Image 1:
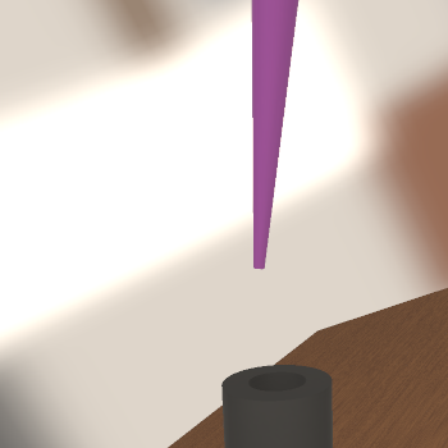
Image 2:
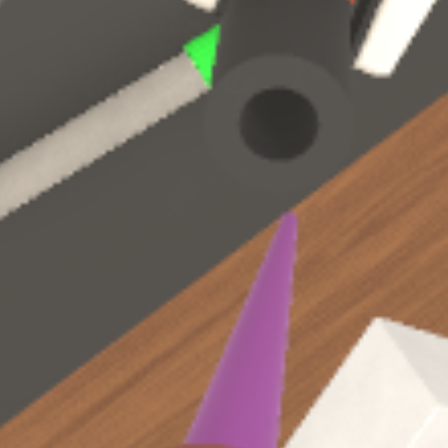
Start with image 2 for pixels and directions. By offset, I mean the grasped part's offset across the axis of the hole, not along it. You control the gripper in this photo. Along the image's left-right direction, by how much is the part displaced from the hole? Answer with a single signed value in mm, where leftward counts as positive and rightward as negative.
-1.7 mm
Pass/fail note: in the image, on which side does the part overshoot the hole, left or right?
Right
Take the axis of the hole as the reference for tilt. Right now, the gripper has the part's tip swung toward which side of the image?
Right
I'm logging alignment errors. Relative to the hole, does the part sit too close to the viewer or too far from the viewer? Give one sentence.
It sits too far from the viewer.
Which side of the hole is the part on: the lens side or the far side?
the far side
